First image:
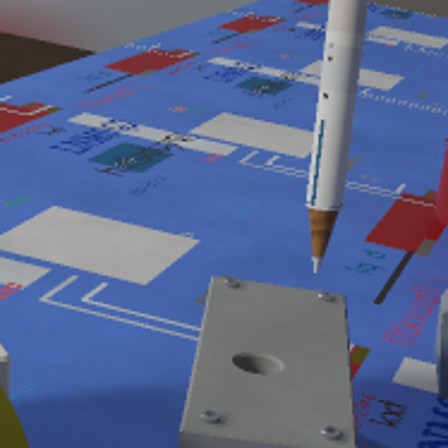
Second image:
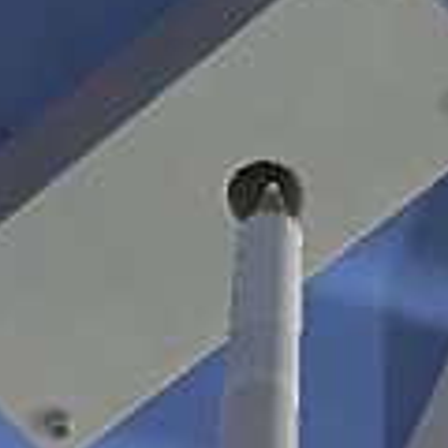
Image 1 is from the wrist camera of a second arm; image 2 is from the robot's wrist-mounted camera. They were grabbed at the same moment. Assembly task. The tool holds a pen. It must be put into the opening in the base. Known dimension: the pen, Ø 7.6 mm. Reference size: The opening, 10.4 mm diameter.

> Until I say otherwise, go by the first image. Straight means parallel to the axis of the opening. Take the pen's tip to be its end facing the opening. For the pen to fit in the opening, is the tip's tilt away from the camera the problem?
No
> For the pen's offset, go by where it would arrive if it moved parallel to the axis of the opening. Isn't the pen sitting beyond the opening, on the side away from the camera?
No
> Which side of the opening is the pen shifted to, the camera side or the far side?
The camera side, 6.5 mm.
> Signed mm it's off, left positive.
-9.4 mm
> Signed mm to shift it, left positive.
9.4 mm
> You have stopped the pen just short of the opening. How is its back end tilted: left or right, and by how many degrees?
Left, 2°
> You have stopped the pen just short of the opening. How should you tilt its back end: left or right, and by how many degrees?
Right, 2°
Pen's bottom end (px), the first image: [316, 272]
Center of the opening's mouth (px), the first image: [258, 363]
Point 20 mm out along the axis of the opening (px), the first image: [270, 280]
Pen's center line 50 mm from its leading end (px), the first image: [345, 29]
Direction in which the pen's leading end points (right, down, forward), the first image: [-0.12, 0.96, 0.27]
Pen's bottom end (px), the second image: [272, 184]
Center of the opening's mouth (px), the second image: [263, 196]
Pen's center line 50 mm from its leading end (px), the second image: [259, 414]
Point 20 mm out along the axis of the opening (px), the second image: [272, 251]
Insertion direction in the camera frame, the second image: [-0.04, -0.39, 0.92]
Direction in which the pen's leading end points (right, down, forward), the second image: [0.05, -0.50, 0.87]
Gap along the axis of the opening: 25.7 mm
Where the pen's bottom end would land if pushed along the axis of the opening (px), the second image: [260, 119]
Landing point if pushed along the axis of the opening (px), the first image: [298, 381]
